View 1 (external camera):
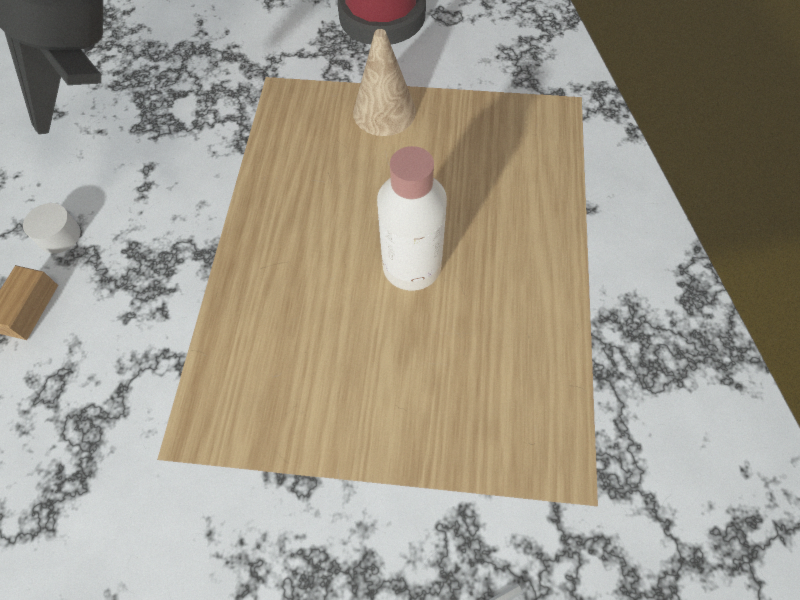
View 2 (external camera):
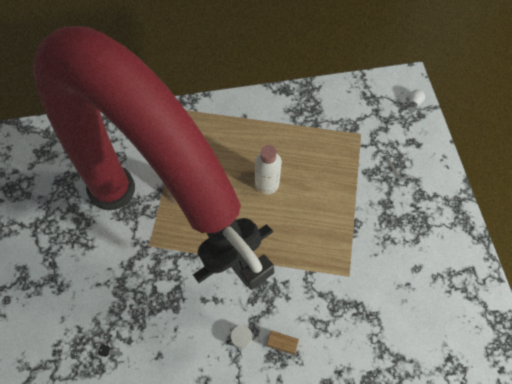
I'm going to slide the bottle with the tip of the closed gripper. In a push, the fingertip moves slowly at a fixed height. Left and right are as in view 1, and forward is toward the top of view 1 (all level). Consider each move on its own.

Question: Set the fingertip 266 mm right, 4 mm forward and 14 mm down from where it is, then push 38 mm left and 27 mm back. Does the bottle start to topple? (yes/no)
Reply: yes

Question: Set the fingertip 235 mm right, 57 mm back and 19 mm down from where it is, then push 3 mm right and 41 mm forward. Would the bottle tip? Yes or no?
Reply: Yes

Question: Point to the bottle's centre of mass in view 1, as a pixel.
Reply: (411, 227)
